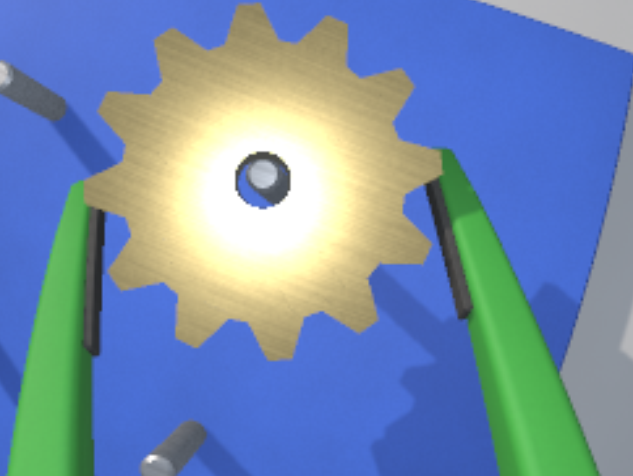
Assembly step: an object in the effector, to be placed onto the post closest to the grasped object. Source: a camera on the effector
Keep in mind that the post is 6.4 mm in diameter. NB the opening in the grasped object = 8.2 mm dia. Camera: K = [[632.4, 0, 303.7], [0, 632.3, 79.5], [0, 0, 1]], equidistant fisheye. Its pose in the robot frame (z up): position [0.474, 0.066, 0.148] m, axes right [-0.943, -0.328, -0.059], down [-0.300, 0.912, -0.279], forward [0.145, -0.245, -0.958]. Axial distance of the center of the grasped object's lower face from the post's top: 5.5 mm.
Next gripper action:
Swing the object's rear end 7° to the left and 5° toward the top of the picture, pivoting on its bottom. Move the object 0.7 mm to the left and 2.3 mm toward the top of the picture. Then slide it straight on.
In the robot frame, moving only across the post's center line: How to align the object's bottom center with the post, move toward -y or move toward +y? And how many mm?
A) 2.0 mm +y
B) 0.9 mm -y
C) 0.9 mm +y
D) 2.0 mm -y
D
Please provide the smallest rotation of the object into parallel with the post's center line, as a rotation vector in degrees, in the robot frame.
[2, 8, 0]
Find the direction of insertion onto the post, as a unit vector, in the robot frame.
[0.00, 0.00, -1.00]
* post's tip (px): [263, 174]
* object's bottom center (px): [263, 183]
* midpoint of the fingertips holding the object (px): [262, 172]
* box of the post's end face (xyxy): [249, 160, 276, 187]
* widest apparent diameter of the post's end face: 28 px
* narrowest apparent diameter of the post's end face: 27 px
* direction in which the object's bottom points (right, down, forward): [-0.06, 0.20, 0.98]
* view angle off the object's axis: 2°
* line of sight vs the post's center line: 10°
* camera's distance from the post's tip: 11.0 cm
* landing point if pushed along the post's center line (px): [267, 187]
